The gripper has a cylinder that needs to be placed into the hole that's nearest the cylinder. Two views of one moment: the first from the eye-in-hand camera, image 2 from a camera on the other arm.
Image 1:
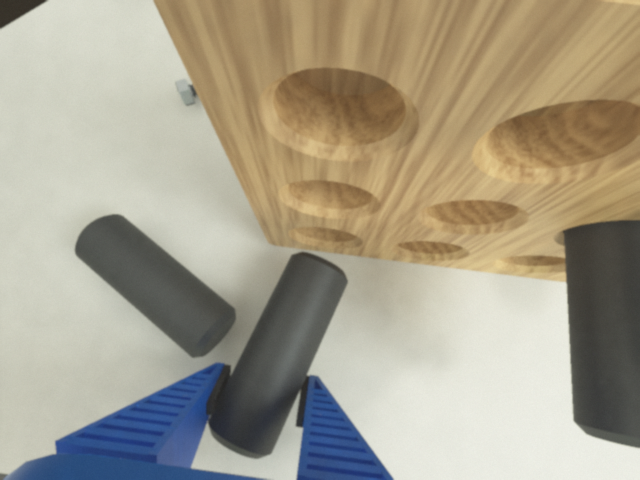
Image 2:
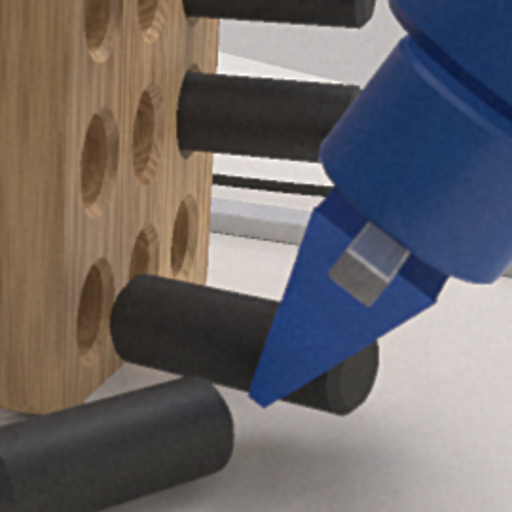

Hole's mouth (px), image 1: [325, 238]
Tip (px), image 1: [321, 263]
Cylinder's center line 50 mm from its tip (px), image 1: [247, 419]
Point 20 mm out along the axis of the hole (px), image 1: [317, 300]
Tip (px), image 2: [131, 316]
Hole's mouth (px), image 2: [96, 311]
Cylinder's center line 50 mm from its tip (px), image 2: [331, 362]
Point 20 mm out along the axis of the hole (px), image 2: [182, 323]
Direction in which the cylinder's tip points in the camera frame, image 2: [-0.79, -0.17, 0.59]
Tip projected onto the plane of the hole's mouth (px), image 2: [95, 311]
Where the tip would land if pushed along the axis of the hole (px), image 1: [325, 238]

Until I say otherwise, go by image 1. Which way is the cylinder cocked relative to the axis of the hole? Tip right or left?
Right

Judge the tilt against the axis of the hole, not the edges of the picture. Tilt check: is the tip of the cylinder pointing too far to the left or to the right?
right

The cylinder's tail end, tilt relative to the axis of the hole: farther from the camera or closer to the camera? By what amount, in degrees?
Closer, 1°

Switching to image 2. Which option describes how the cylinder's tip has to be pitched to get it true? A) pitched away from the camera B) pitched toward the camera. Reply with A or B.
B

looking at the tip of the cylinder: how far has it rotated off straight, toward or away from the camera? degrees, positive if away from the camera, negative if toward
+17°
